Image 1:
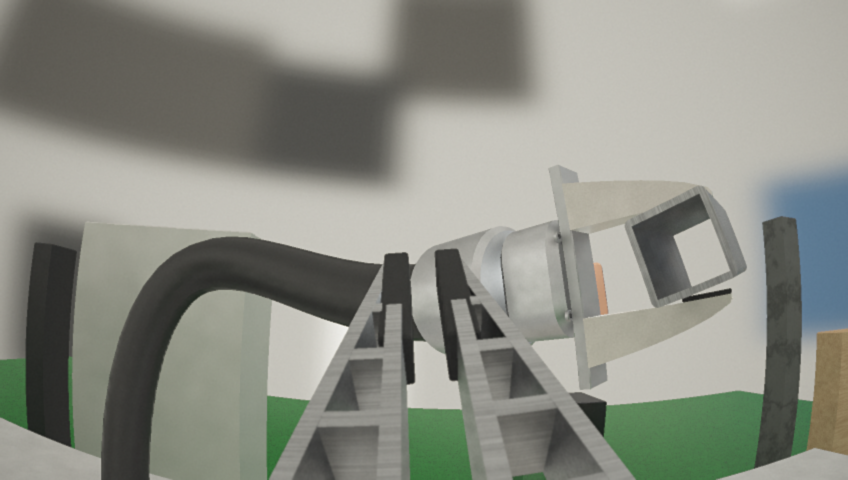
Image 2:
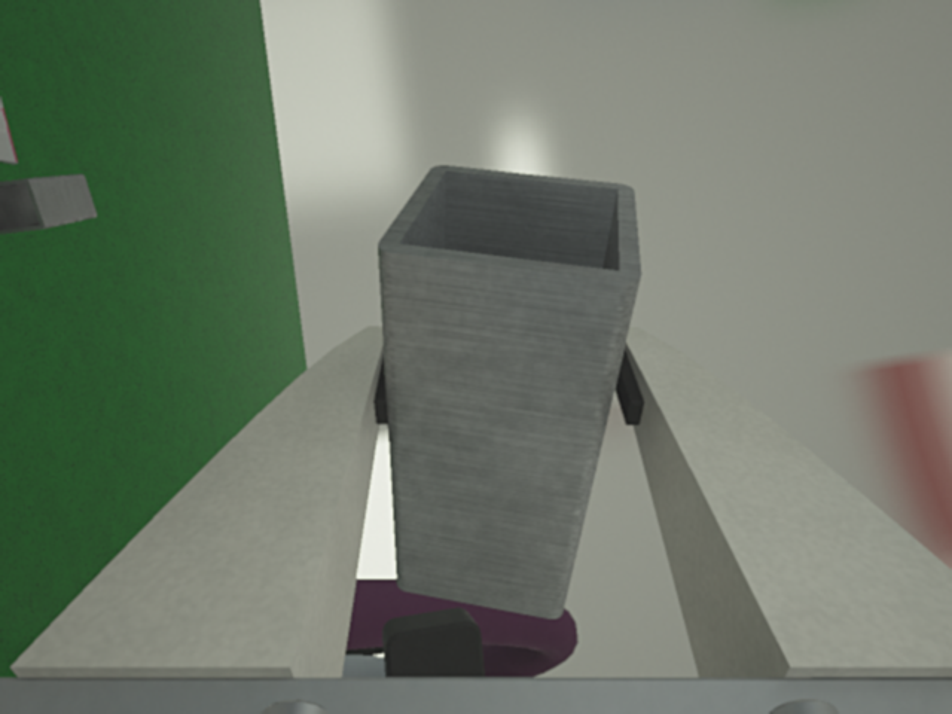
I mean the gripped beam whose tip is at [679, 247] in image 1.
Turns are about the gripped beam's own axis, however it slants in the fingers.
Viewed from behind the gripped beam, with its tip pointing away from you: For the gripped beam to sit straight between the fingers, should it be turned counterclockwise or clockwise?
counterclockwise
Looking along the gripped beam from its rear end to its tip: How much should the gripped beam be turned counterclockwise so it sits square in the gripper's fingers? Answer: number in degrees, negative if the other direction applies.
10
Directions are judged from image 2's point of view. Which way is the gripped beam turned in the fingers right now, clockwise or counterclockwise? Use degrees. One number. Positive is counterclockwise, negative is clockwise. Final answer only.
-10
